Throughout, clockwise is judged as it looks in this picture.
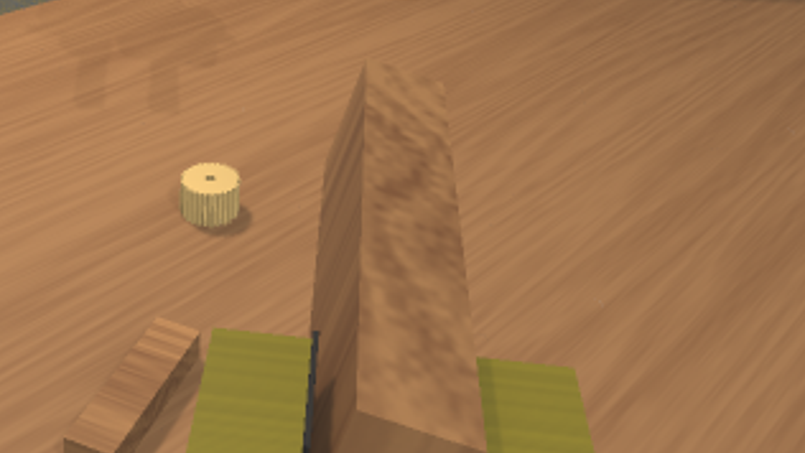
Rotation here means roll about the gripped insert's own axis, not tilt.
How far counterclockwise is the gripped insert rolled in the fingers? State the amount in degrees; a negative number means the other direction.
-14

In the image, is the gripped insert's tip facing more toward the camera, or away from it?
Away

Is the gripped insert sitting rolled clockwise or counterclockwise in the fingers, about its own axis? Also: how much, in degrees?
14 deg clockwise
